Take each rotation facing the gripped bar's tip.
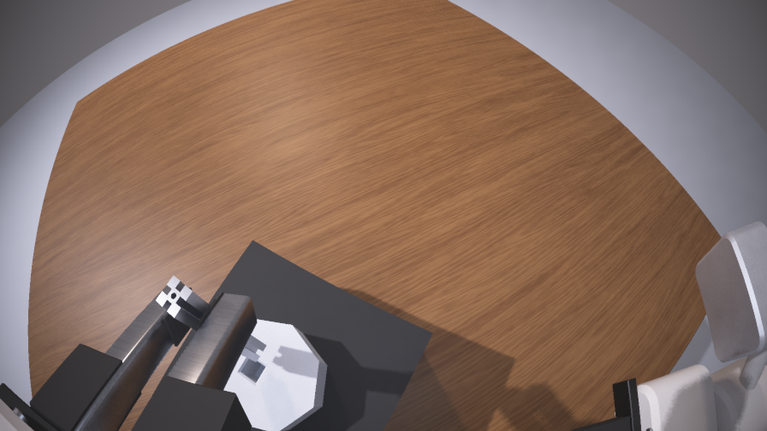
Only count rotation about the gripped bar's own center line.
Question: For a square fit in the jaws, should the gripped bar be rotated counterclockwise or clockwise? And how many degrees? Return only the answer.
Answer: Clockwise, 24.7°
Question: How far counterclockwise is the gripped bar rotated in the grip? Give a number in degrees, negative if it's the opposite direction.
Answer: +24.7
